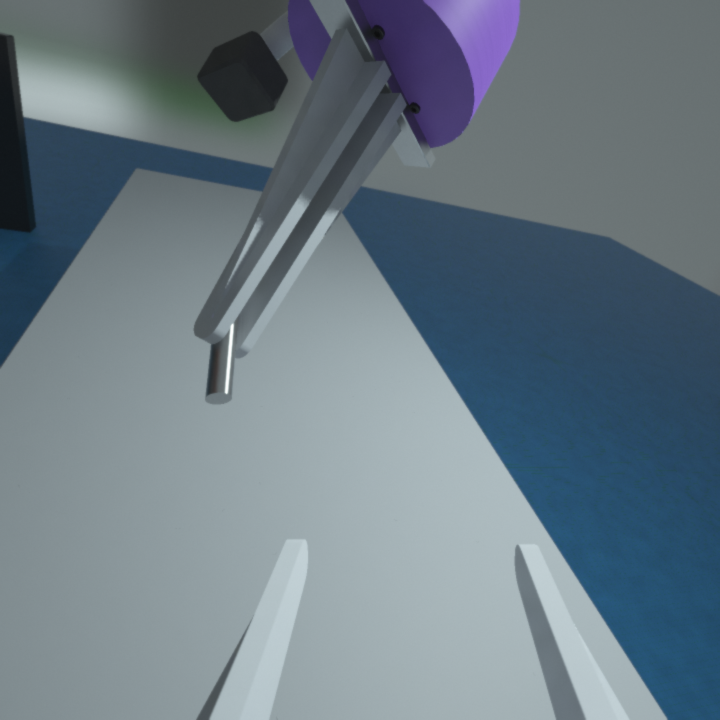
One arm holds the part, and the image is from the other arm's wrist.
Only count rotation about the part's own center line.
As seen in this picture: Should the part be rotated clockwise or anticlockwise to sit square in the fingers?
Clockwise
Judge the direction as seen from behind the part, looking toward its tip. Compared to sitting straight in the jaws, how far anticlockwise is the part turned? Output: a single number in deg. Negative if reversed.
-17.7
